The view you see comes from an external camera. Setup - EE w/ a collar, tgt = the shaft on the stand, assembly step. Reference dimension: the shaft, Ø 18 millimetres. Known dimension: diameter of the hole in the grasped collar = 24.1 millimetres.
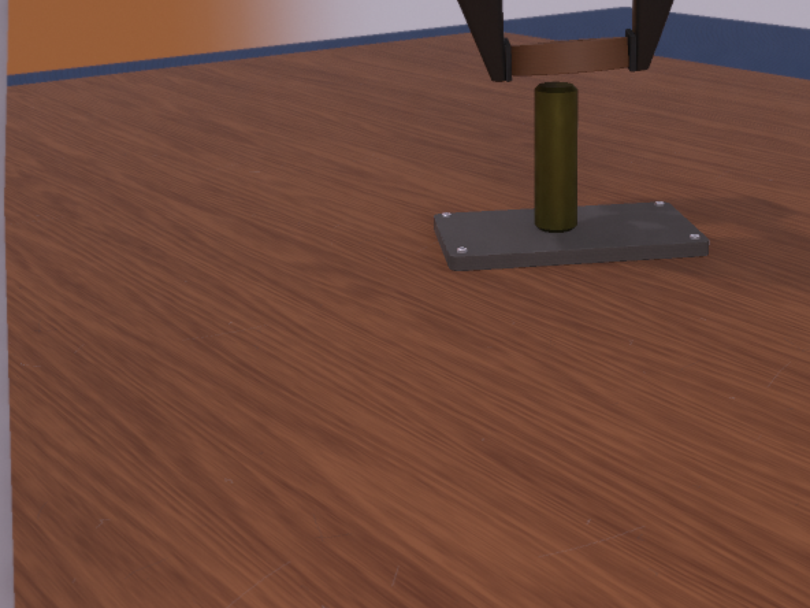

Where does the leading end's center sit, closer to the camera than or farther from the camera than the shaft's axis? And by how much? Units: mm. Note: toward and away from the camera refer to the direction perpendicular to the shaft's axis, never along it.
Hard to tell from this view: probably between 13.0 mm closer and 1.0 mm farther. I'd look again from closer, or from another side.
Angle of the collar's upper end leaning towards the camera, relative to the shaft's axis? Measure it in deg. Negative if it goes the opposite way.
-7
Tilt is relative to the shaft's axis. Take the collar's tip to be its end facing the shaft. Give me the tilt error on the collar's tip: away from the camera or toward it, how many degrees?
Toward the camera, 7°
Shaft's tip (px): (555, 84)
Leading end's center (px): (569, 70)
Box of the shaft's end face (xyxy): [538, 81, 573, 87]
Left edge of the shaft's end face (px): (538, 84)
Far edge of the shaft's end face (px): (556, 81)
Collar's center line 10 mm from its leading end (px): (567, 46)
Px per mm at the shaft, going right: 2.4
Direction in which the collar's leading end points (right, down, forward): [0.07, 0.99, 0.08]
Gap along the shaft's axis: 6.2 mm
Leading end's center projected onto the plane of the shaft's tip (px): (569, 86)
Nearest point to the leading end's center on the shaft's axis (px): (555, 69)
